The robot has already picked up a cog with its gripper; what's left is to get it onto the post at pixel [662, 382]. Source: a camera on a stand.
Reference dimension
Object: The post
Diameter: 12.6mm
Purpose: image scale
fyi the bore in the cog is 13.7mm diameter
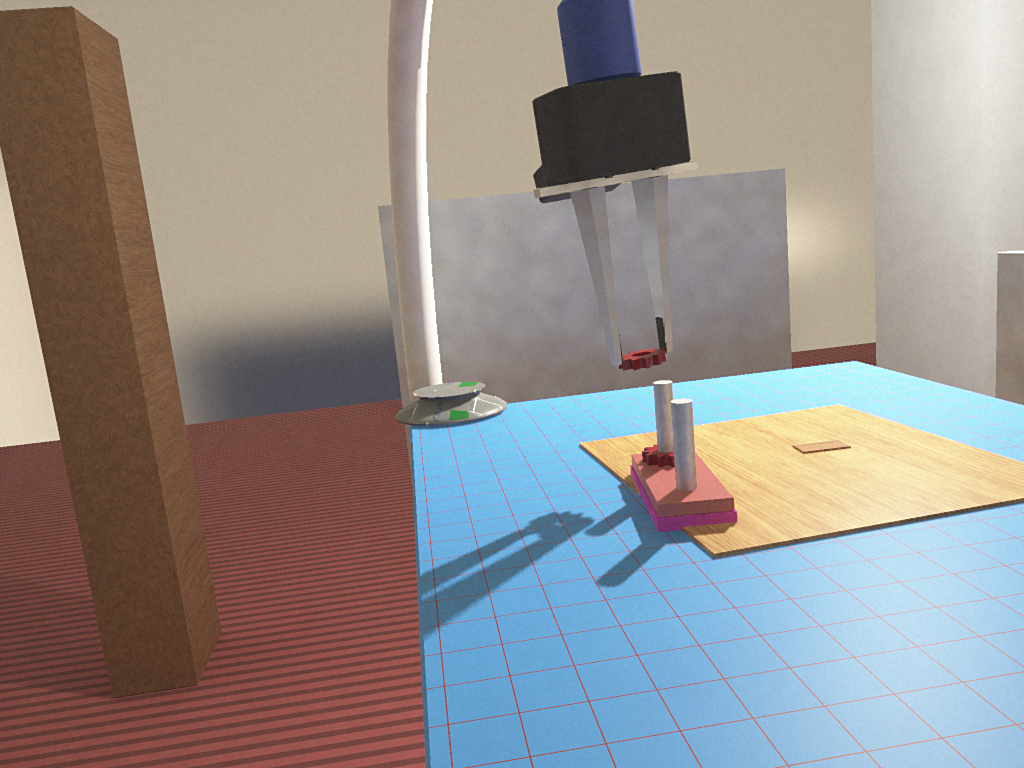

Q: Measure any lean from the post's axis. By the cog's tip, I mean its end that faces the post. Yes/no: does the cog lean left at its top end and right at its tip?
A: yes
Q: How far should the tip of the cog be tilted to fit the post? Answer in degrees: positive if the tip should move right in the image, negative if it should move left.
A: -6°
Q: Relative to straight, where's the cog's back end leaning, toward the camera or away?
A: It's leaning toward the camera.
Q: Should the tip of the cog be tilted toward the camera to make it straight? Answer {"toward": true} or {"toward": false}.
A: {"toward": true}
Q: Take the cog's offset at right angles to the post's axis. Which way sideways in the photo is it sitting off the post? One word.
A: left
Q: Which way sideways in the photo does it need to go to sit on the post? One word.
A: right
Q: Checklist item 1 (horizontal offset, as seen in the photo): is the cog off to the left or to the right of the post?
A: Left
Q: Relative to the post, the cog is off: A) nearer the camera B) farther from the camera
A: B
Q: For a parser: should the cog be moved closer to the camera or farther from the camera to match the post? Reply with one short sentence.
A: It should be moved closer to the camera.
